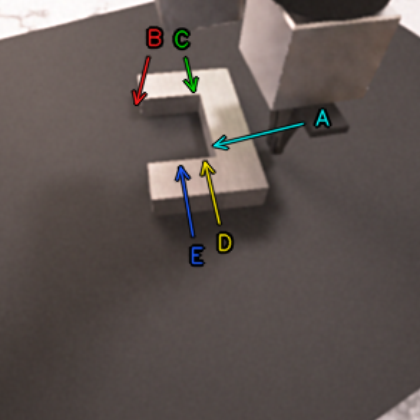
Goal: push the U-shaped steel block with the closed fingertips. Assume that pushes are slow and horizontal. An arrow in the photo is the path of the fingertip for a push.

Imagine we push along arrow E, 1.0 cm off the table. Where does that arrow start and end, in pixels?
From [193, 236] to [180, 167]

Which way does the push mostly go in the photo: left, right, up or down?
up

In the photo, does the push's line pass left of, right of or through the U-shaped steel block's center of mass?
Left of it

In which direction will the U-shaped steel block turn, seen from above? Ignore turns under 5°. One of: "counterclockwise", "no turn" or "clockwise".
clockwise
